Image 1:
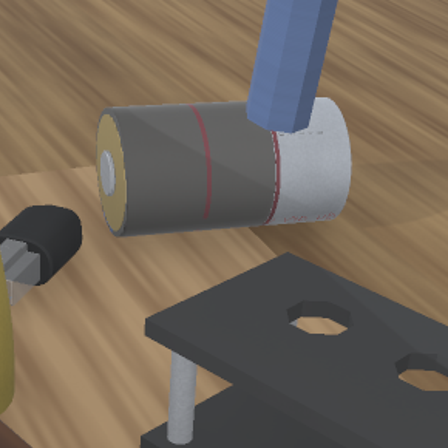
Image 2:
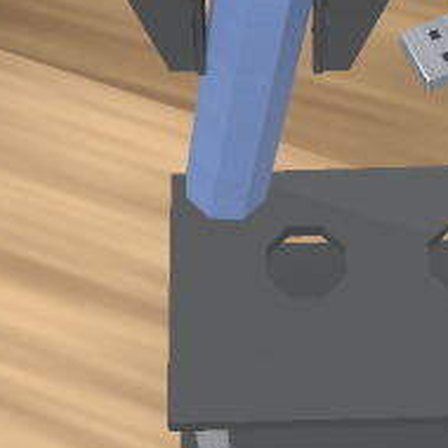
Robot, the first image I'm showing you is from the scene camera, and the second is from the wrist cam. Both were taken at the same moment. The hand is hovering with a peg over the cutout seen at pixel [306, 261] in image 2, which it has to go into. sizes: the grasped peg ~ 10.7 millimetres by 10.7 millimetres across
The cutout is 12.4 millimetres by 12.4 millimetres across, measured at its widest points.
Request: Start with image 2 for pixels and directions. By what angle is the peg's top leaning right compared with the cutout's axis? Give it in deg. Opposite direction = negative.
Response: +8

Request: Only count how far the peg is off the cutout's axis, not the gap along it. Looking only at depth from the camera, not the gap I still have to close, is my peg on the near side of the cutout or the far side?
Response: It's on the near side.

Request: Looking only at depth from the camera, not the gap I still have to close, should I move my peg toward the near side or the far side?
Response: Toward the far side.

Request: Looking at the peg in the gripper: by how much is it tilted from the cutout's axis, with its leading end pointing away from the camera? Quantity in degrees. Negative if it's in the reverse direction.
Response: +1

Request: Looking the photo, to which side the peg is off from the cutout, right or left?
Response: Left
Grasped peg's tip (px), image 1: [277, 117]
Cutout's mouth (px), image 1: [320, 317]
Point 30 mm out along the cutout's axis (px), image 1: [339, 169]
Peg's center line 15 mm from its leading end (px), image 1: [294, 34]
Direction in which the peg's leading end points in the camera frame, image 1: [-0.18, 0.75, 0.64]
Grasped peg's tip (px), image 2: [226, 183]
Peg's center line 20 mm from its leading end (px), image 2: [240, 109]
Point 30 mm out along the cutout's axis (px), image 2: [304, 170]
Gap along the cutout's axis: 37.6 mm
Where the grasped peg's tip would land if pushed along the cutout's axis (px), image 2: [238, 297]
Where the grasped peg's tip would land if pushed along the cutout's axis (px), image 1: [258, 305]

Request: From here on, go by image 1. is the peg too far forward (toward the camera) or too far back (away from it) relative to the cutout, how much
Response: too far back, 1.7 mm
